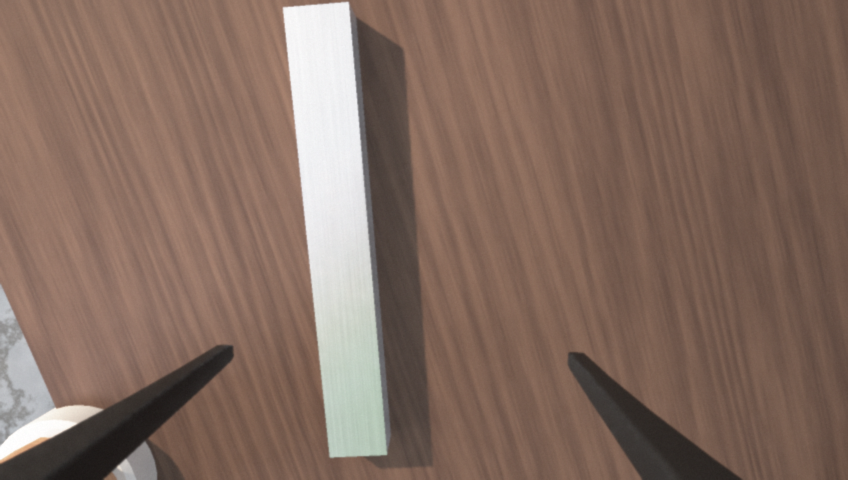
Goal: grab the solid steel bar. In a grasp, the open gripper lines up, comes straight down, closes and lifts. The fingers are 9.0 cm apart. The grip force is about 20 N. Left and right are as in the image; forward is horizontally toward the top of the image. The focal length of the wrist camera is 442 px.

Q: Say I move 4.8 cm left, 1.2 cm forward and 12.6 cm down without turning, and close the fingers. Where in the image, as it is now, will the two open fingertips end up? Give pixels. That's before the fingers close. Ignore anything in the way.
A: (251, 242) and (413, 244)

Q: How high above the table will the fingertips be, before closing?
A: 1.1 cm

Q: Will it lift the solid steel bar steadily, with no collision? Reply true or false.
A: true
